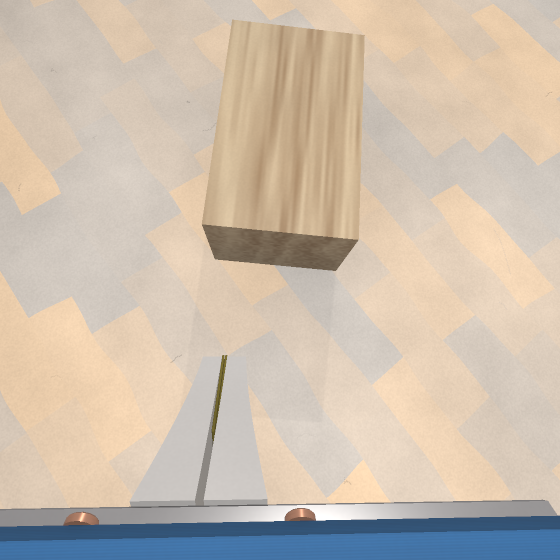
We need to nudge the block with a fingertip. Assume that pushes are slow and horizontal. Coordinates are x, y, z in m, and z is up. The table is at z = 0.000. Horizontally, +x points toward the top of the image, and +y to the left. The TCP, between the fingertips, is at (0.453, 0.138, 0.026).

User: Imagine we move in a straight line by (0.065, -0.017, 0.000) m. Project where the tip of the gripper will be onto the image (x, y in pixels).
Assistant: (280, 171)

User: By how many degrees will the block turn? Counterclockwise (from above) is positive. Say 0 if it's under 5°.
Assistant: 0

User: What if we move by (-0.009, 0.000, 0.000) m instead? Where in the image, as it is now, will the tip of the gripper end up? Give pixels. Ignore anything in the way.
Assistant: (224, 396)

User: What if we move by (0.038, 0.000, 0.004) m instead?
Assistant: (228, 240)
